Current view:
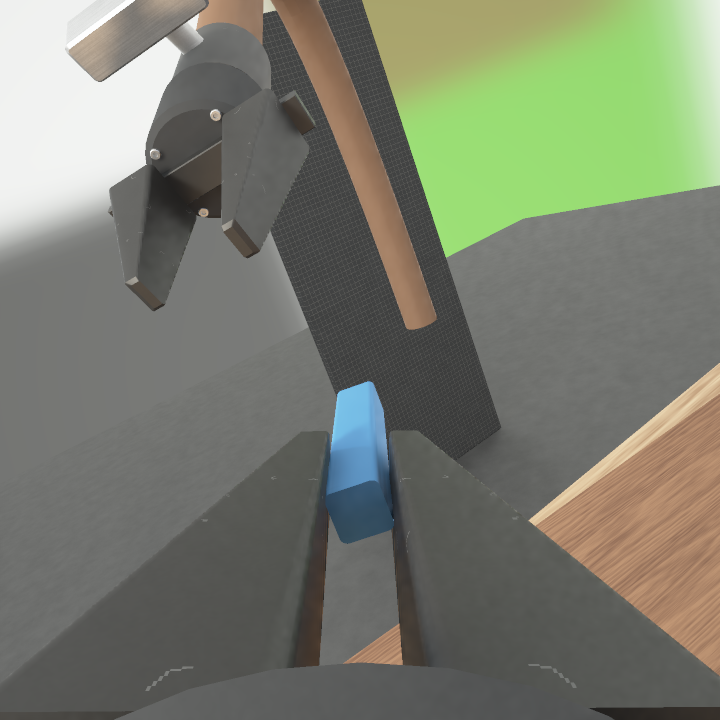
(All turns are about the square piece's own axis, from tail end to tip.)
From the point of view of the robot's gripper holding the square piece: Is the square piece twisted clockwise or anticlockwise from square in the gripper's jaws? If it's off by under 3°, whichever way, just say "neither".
Anticlockwise
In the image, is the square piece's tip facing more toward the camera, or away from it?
Away
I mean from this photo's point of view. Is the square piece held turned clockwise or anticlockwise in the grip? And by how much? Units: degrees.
Anticlockwise, 20°
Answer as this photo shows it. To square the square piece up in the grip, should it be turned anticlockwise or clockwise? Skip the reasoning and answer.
Clockwise
